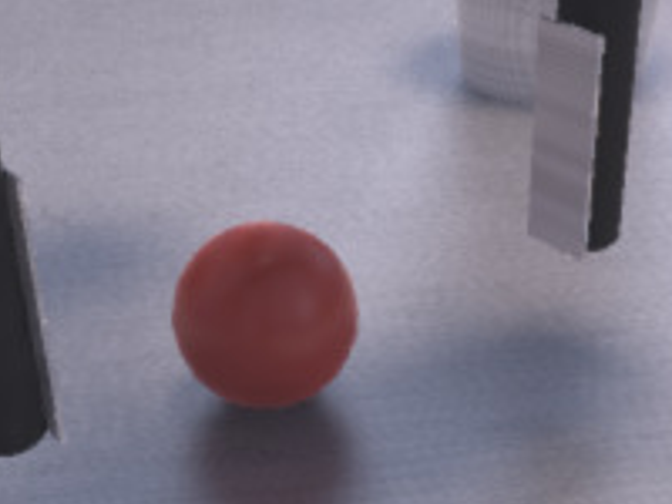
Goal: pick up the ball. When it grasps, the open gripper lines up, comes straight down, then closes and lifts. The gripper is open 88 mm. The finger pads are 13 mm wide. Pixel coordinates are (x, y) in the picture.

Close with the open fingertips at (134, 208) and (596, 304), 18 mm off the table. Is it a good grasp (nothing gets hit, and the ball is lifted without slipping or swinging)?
No
